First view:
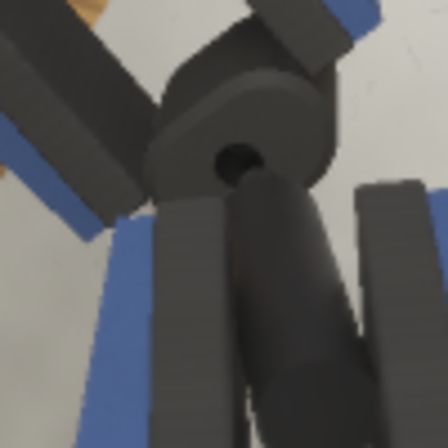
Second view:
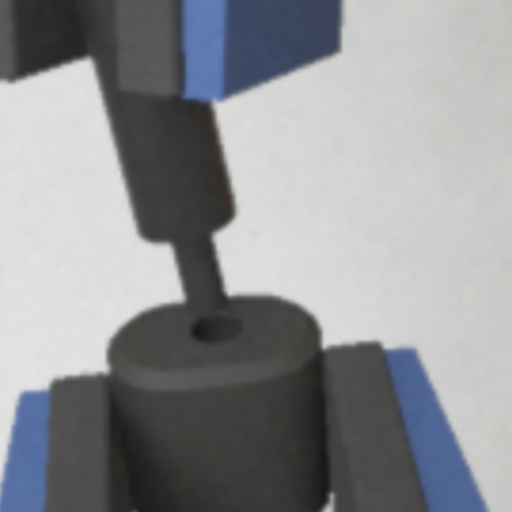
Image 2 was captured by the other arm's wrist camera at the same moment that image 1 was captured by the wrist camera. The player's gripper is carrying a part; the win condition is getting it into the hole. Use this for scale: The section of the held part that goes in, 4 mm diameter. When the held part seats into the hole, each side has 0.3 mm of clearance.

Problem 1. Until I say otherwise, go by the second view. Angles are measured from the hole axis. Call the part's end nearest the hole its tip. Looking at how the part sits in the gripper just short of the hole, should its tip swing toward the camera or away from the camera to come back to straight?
Its tip should swing 4.8° away from the camera.
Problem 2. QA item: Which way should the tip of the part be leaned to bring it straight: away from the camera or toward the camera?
The tip should be leaned 4.8° away from the camera.
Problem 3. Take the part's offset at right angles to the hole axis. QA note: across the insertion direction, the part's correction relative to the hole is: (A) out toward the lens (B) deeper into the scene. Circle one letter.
A
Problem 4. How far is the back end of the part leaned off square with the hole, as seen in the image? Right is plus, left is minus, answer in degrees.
-6.1°
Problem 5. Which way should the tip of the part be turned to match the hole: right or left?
Left
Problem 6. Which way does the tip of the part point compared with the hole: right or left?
Right
